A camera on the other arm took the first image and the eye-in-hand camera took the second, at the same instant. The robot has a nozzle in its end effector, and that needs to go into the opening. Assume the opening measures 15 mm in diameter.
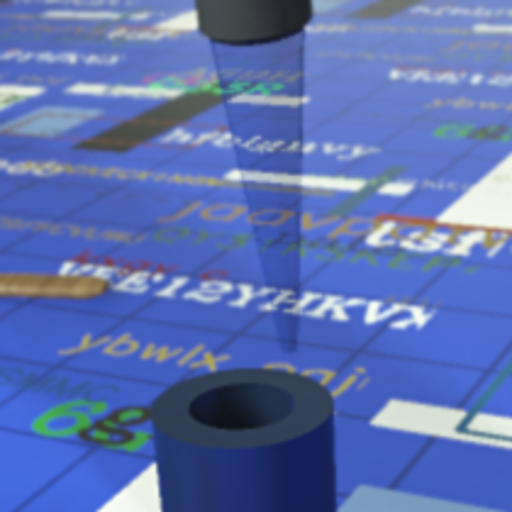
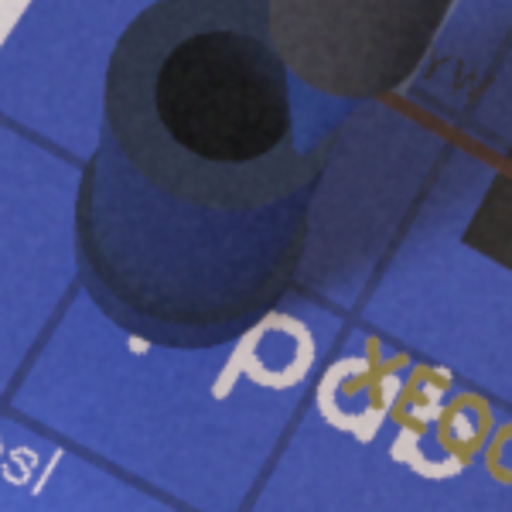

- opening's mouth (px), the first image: (241, 405)

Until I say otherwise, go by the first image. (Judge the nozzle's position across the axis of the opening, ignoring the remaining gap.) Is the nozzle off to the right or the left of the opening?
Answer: It's off to the right.
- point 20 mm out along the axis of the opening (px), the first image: (232, 269)
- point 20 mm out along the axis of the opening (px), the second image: (246, 22)
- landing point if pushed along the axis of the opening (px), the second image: (288, 181)
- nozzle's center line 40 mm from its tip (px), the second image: (347, 26)
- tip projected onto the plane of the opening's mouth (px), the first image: (293, 432)

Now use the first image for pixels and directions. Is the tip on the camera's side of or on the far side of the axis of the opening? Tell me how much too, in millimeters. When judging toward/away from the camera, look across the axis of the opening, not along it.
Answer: camera's side, 9.2 mm

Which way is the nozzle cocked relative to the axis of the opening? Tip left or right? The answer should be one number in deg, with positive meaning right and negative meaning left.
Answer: 3

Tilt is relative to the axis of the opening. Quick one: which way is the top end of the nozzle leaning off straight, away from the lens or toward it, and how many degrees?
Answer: Toward the lens, 6°
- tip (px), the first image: (289, 349)
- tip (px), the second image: (304, 144)
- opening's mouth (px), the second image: (226, 96)

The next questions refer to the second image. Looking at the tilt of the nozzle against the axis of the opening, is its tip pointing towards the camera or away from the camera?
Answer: away

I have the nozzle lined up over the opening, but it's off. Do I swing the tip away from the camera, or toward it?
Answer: Toward the camera.
